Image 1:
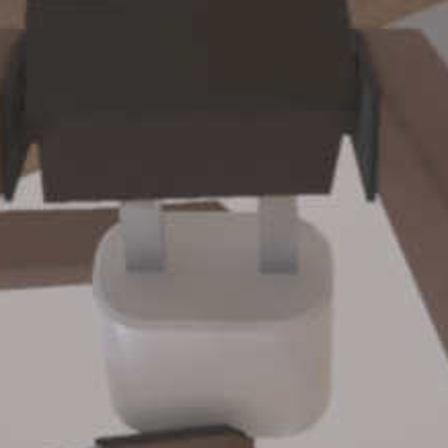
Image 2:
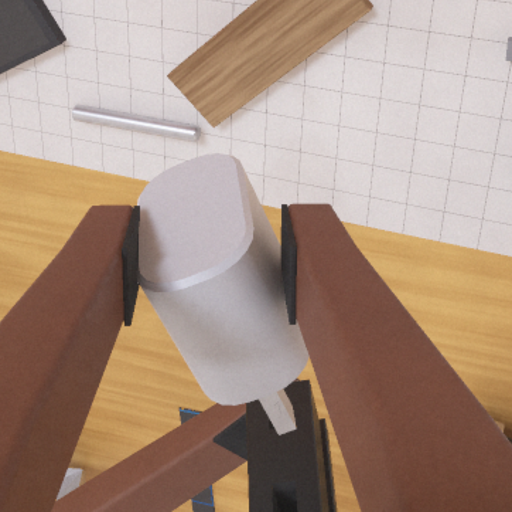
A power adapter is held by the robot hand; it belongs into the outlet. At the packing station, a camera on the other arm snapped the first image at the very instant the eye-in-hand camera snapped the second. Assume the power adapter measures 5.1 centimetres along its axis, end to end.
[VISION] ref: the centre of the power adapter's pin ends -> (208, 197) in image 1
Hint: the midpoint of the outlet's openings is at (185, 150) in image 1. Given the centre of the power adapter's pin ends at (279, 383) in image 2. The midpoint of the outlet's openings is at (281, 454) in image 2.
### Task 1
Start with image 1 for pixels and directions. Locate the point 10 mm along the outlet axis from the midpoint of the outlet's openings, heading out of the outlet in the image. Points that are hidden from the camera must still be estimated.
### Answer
(183, 185)
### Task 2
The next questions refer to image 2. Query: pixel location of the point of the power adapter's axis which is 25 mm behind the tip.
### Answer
(238, 305)
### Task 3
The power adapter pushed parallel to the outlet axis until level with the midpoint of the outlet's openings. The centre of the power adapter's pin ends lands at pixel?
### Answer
(293, 436)
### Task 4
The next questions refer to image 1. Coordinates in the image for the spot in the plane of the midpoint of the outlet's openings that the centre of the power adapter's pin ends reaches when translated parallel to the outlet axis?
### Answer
(214, 131)
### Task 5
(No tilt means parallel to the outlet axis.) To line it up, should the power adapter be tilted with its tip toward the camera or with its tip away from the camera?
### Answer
Tilt it 10° with its tip toward the camera.
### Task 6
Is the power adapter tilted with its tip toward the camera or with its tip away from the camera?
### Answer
It's tilted 10° with its tip away from the camera.
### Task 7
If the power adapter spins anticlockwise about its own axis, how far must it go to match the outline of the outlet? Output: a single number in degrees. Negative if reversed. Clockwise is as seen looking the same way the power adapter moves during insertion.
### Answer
-6
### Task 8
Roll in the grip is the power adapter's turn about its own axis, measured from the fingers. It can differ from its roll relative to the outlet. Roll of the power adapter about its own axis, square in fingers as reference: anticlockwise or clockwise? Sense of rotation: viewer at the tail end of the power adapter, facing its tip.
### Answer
Anticlockwise
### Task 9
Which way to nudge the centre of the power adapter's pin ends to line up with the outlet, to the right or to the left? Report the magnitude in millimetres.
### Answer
4.0 mm left
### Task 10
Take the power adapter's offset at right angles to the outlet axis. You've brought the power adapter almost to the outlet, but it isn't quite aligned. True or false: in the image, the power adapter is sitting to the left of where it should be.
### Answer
False
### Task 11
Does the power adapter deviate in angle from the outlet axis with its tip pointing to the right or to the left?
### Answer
Left
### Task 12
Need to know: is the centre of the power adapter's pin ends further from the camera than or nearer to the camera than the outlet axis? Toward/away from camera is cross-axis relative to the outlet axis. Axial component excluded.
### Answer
Further
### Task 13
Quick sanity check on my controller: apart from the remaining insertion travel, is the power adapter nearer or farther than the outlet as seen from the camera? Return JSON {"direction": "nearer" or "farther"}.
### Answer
{"direction": "farther"}
